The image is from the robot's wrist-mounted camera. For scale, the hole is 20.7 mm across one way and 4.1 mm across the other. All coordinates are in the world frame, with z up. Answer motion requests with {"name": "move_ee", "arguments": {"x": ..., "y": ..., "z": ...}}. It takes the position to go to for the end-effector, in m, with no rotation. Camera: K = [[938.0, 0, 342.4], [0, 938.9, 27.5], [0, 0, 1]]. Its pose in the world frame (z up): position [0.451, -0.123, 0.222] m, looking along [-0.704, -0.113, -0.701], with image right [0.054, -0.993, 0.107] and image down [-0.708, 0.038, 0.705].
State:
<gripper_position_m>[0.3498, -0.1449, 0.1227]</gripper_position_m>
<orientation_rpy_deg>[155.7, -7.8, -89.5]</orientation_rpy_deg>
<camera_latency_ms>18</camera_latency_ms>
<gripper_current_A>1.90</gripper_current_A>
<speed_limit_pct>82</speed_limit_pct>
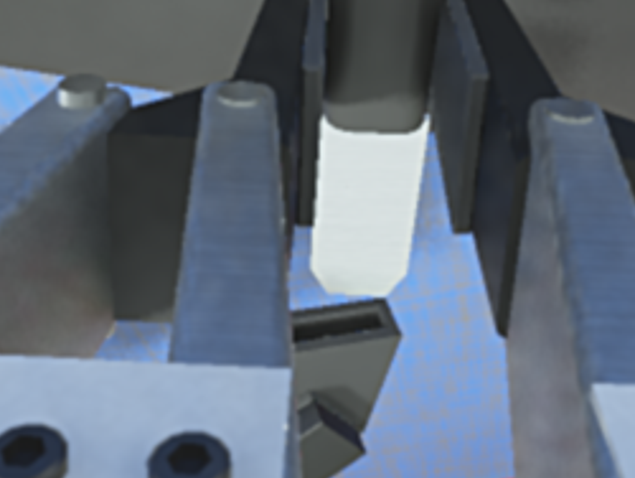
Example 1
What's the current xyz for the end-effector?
[0.3498, -0.1449, 0.1227]
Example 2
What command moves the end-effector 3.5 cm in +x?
{"name": "move_ee", "arguments": {"x": 0.3848, "y": -0.1449, "z": 0.1227}}
